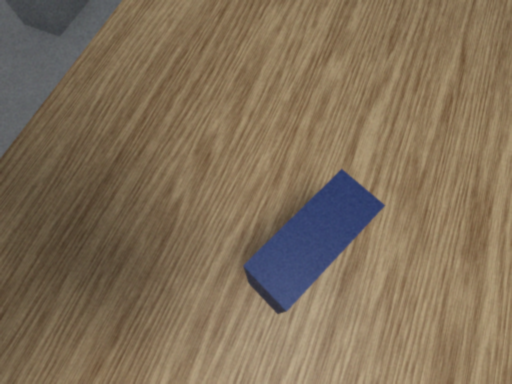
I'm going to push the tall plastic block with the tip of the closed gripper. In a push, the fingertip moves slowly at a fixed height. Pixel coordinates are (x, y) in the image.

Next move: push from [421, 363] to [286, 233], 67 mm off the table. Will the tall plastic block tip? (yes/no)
yes
